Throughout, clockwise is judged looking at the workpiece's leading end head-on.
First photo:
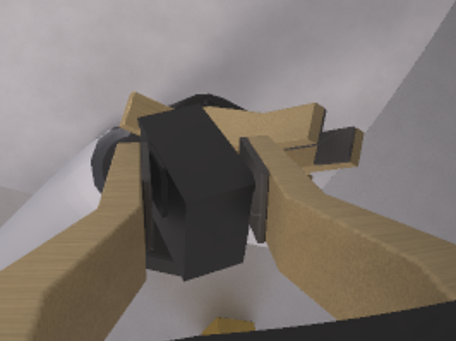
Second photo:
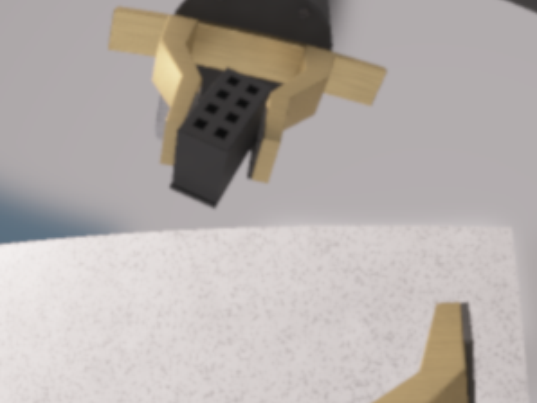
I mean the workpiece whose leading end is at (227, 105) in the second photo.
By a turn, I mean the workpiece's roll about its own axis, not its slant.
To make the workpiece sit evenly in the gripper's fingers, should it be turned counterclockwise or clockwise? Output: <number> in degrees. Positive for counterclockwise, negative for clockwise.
16.6
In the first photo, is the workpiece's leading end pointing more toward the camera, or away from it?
Away
